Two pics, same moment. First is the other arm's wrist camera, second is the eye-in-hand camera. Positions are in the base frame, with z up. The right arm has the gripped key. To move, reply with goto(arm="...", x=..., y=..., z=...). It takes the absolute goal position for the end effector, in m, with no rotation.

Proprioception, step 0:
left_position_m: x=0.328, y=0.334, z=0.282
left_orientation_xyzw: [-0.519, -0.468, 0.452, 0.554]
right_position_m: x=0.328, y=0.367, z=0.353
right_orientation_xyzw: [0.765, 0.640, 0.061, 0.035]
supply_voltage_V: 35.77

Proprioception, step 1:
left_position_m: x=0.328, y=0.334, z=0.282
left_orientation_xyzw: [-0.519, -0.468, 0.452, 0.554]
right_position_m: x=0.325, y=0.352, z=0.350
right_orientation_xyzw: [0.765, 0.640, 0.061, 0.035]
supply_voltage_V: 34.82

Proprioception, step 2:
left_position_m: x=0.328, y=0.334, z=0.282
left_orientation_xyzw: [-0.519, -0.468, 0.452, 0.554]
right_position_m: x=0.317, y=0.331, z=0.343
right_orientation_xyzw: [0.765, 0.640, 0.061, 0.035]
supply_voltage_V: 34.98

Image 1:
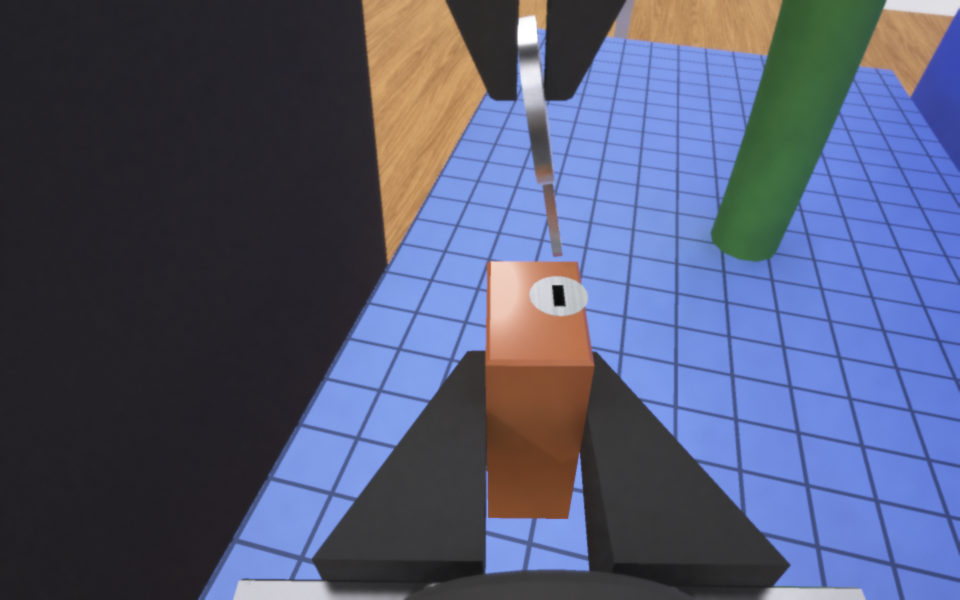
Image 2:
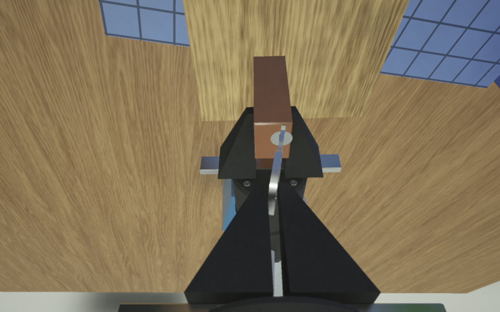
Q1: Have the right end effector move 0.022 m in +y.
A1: goto(arm="right", x=0.317, y=0.353, z=0.343)
